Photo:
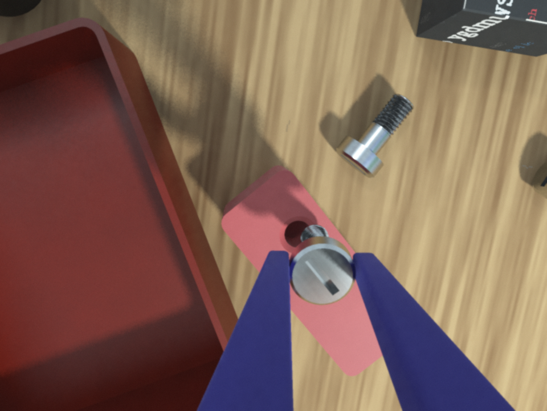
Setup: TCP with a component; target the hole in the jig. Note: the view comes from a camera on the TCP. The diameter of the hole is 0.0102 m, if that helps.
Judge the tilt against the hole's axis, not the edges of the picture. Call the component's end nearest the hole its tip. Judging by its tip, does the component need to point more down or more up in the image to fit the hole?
down

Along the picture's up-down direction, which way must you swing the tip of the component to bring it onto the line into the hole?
Downward

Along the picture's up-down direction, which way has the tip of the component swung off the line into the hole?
Upward

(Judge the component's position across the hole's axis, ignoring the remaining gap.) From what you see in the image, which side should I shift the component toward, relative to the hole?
The left

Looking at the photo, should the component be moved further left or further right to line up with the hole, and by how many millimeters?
Further left, 5.0 mm

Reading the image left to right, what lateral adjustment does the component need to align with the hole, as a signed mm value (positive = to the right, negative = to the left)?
-5.0 mm

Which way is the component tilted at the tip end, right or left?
Right

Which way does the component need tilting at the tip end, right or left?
Left

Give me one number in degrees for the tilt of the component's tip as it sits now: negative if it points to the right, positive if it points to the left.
-6°
